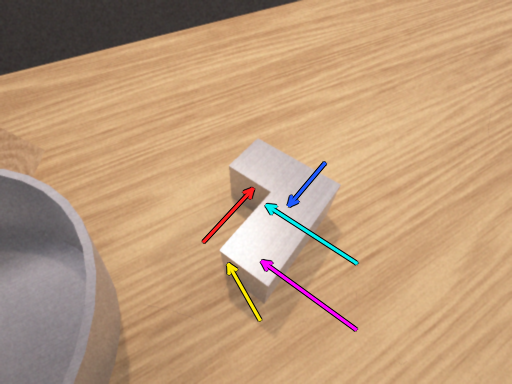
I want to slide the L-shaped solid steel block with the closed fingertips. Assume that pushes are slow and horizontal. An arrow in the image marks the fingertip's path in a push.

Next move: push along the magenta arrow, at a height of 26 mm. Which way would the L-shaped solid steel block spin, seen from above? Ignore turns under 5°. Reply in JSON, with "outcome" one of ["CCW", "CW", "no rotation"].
{"outcome": "CW"}
